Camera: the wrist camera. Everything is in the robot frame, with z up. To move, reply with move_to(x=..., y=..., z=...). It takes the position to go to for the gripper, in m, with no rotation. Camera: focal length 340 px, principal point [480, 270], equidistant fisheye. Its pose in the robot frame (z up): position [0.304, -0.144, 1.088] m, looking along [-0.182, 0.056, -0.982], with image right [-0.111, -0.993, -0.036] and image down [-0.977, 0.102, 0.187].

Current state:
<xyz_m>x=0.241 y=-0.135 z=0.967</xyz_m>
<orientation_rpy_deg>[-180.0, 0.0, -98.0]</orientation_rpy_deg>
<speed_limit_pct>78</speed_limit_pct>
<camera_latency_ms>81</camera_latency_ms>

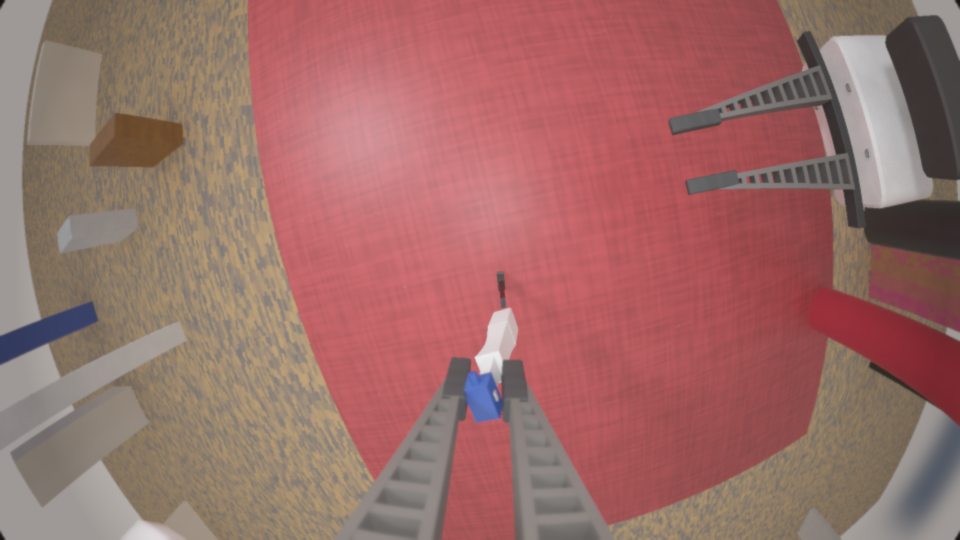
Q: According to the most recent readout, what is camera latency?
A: 81 ms
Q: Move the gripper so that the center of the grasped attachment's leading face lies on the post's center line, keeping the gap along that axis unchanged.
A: move_to(x=0.244, y=-0.135, z=0.967)
